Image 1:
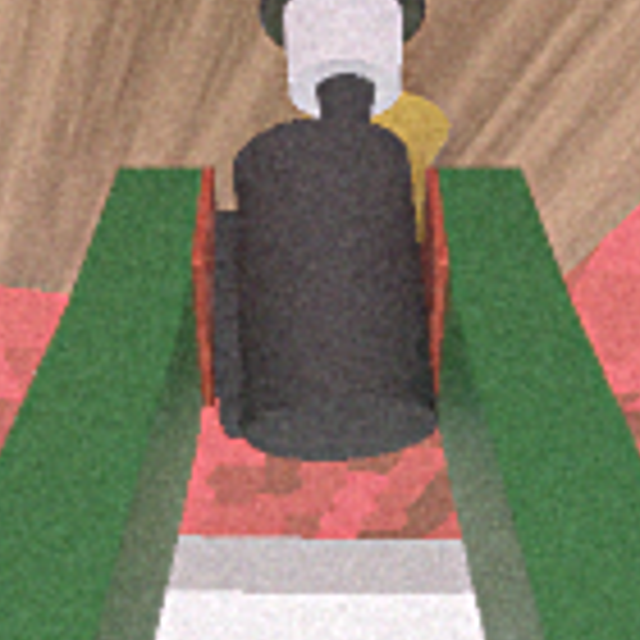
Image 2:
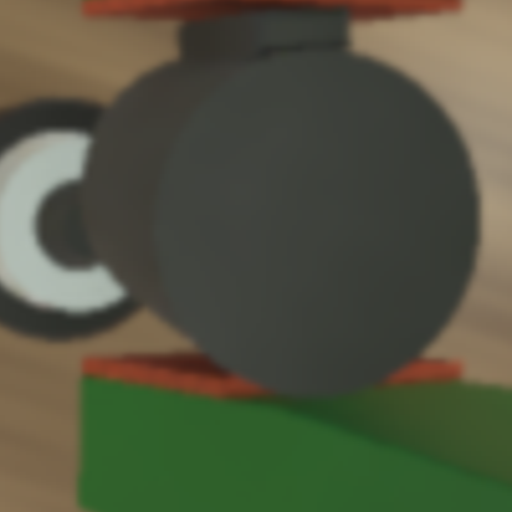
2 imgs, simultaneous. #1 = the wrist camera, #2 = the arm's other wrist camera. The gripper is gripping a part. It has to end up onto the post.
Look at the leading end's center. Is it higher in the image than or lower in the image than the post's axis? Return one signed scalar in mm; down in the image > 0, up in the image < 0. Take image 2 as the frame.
-3

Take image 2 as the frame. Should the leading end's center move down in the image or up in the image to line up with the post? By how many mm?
Down, 3 mm

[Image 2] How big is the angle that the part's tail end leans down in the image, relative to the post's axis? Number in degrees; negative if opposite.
2
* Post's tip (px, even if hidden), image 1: (347, 143)
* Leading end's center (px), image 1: (321, 162)
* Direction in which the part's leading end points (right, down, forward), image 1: [-0.06, -0.85, 0.53]
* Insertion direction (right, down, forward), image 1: [-0.02, -0.85, 0.53]
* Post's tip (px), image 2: (92, 229)
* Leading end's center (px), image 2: (210, 188)
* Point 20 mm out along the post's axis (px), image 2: (133, 243)
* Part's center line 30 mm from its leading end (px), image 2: (315, 222)
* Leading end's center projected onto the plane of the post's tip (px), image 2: (191, 186)
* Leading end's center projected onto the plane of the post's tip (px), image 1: (320, 107)
